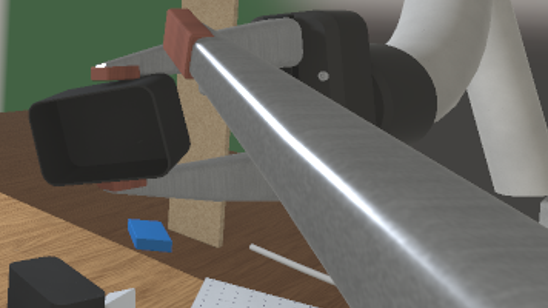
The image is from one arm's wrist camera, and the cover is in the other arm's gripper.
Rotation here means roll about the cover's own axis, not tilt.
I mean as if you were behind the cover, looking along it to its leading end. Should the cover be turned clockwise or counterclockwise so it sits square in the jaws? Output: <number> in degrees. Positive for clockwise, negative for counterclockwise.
-9
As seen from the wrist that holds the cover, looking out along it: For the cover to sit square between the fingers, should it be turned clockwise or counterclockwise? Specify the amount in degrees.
9° counterclockwise
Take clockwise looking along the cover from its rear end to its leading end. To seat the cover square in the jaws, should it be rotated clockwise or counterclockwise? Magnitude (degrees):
9° counterclockwise
